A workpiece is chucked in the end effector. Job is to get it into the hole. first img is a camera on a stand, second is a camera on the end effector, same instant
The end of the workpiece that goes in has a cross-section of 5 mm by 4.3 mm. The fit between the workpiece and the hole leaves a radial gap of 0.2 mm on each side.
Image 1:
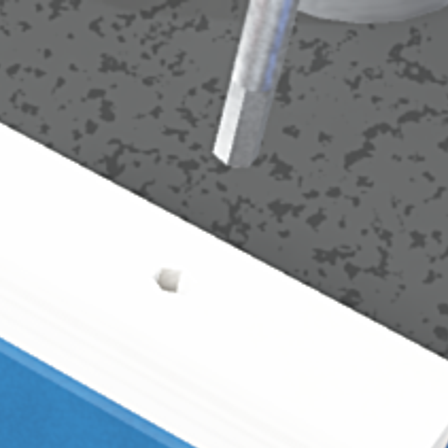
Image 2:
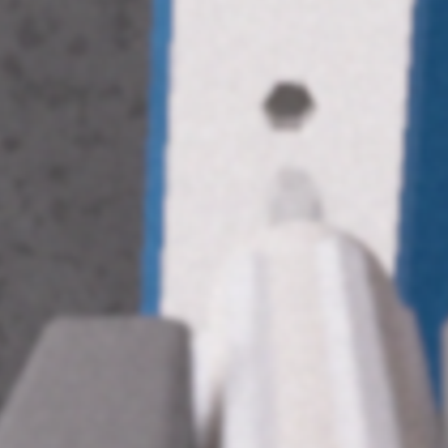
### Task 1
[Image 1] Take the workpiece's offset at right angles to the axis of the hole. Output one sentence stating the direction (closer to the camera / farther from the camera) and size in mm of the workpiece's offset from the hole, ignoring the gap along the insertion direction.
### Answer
The workpiece is 0.6 mm closer to the camera.
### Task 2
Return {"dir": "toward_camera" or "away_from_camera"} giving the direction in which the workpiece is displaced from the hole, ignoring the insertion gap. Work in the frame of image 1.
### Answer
{"dir": "toward_camera"}
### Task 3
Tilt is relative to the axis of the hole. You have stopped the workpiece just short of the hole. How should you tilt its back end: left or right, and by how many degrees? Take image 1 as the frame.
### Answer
Right, 3°
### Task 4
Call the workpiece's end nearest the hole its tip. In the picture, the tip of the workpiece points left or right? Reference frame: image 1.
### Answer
right
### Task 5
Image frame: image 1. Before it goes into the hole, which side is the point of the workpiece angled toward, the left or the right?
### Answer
It's angled toward the right.
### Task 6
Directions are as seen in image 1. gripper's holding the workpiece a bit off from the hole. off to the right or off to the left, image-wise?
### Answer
to the right
